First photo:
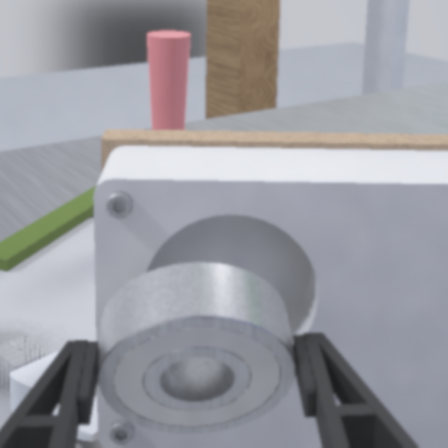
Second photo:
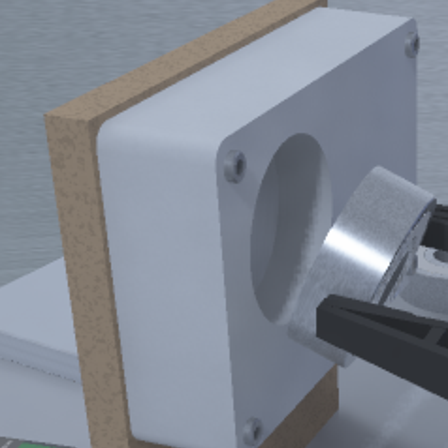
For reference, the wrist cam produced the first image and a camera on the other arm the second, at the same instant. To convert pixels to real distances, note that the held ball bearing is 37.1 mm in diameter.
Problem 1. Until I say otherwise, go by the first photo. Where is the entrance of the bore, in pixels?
(230, 296)

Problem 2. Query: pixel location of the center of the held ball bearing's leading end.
(194, 325)

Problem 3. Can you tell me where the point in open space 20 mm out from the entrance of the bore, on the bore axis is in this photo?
(233, 348)

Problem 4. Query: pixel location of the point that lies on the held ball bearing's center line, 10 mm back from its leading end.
(196, 369)

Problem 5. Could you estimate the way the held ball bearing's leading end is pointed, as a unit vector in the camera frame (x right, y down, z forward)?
[-0.06, -0.58, 0.81]

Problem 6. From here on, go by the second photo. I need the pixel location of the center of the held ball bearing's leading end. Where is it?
(334, 253)

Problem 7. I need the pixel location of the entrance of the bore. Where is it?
(293, 230)

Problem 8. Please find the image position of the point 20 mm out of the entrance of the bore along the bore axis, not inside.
(388, 245)

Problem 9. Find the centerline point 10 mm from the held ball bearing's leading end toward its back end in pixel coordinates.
(381, 278)

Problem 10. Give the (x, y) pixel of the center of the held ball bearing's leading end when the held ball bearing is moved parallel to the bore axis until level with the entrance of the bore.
(277, 243)

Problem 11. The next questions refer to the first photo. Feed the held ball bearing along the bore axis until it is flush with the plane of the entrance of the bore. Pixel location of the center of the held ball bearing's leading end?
(195, 295)

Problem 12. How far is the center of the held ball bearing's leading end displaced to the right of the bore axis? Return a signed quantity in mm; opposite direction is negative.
-7.4

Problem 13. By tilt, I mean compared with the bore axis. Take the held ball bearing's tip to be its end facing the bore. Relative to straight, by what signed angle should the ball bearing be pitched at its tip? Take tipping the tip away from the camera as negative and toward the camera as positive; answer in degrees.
-23°

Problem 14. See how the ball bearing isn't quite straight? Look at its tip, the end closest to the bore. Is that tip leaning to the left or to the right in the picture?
Left

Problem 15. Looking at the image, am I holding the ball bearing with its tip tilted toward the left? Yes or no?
Yes

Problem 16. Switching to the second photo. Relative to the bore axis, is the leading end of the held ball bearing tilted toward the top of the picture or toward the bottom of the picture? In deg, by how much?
19° up
